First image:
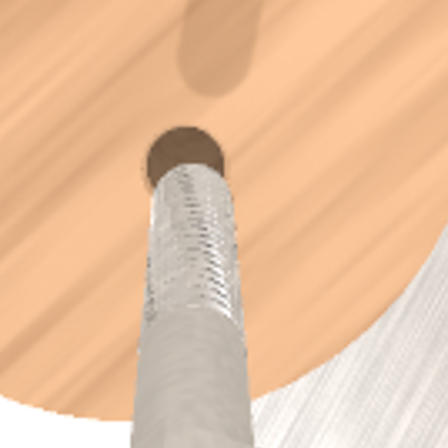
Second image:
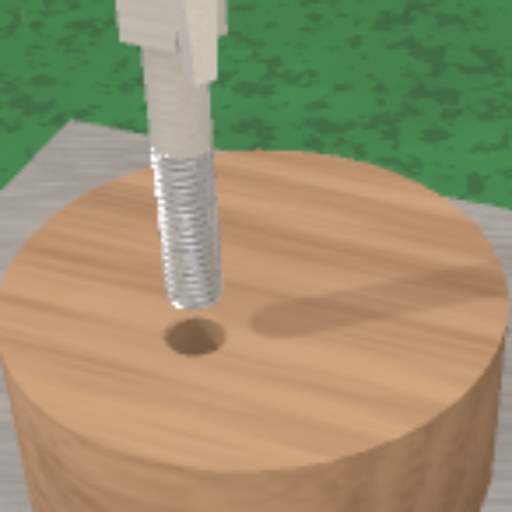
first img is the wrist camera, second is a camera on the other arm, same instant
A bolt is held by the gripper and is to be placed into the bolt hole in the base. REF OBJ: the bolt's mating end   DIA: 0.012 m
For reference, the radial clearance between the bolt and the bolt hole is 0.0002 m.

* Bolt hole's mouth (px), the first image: (185, 168)
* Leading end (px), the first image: (192, 203)
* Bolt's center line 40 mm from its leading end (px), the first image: (192, 380)
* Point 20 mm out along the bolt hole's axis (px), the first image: (184, 230)
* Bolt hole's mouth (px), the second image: (196, 333)
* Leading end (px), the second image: (194, 293)
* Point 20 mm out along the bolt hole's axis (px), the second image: (190, 258)
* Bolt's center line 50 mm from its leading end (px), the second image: (176, 80)
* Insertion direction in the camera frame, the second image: [-0.02, 0.78, 0.62]
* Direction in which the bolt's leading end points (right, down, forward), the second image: [-0.02, 0.78, 0.62]
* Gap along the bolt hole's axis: 11.7 mm
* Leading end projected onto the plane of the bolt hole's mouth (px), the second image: (198, 337)
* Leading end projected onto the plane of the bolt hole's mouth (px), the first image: (192, 168)

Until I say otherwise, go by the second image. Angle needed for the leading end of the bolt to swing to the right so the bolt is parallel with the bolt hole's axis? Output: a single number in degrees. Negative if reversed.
0

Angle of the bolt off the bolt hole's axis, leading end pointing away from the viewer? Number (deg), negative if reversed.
0

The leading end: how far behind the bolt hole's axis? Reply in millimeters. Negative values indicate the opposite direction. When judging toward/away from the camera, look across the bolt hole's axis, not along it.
-1.1

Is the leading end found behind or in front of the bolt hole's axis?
In front
